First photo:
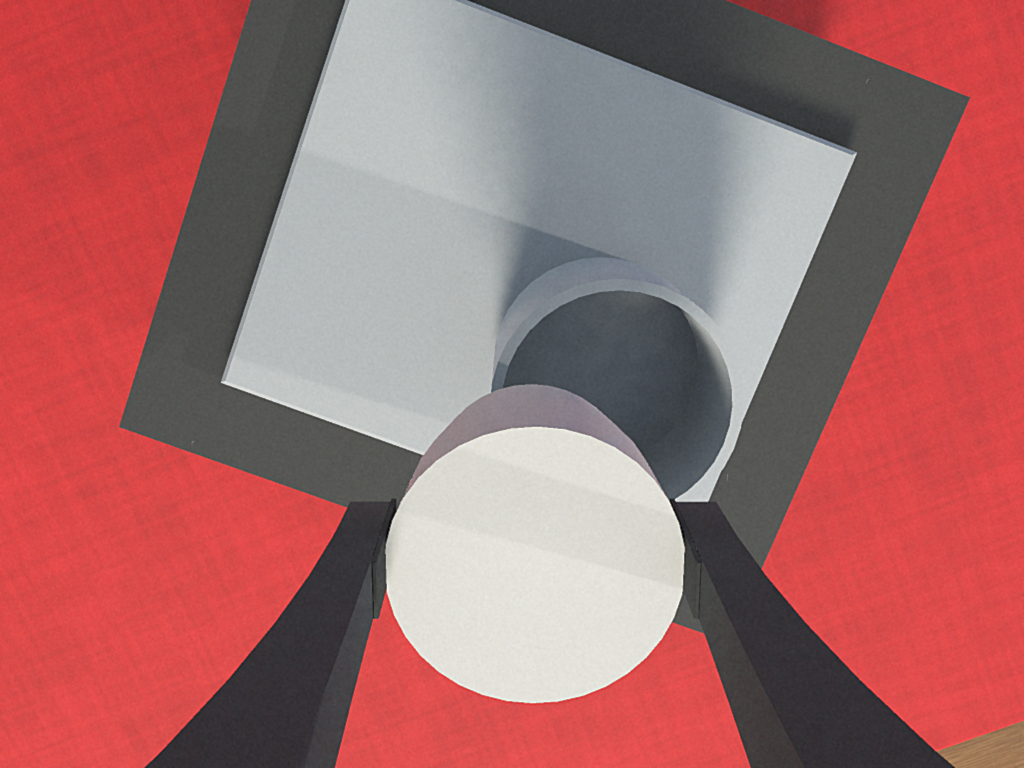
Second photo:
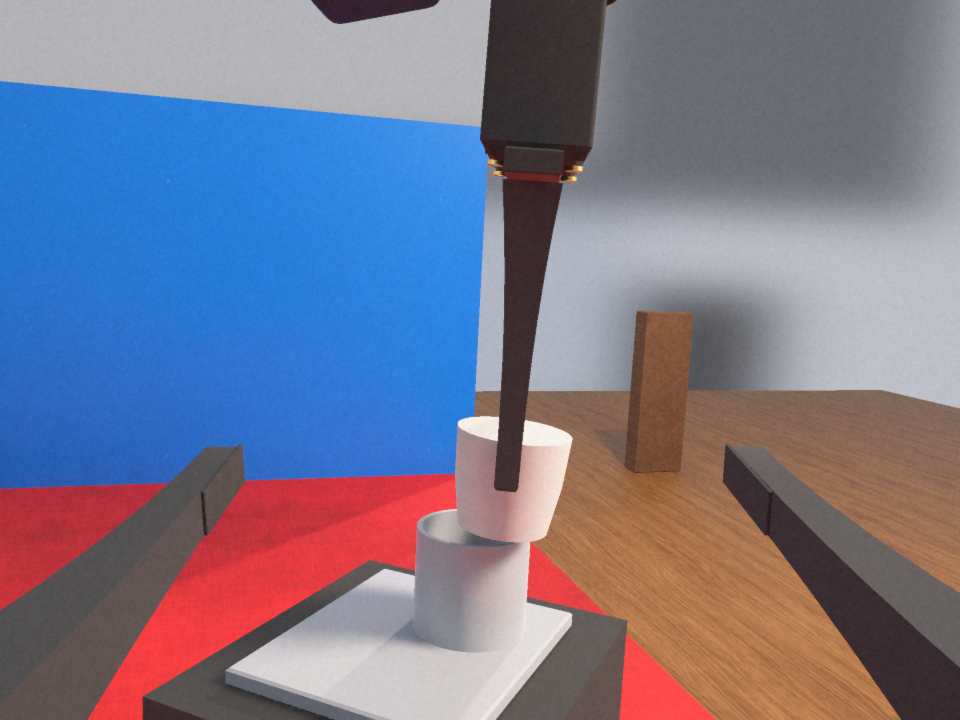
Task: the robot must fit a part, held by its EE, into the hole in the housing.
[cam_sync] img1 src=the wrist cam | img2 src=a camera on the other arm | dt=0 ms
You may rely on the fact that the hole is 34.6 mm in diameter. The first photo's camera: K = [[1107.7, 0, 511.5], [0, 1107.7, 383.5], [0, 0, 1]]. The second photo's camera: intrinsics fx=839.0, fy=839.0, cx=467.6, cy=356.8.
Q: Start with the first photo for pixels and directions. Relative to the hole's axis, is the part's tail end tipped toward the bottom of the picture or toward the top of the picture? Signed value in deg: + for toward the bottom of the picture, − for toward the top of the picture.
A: 4
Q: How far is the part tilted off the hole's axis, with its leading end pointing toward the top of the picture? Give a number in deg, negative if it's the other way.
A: 4
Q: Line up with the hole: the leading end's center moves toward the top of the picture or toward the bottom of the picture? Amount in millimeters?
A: up, 9.6 mm
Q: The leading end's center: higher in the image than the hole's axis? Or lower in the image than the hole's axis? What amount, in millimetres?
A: lower, 9.6 mm
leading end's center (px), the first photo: (530, 478)
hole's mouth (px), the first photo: (616, 405)
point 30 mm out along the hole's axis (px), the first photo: (639, 459)
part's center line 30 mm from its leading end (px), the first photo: (534, 566)
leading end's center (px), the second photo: (502, 525)
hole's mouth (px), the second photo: (473, 526)
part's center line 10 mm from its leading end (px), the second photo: (506, 495)
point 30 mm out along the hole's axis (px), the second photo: (478, 438)
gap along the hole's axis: 5.6 mm
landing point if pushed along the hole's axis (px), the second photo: (501, 542)
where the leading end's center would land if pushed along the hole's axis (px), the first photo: (530, 467)
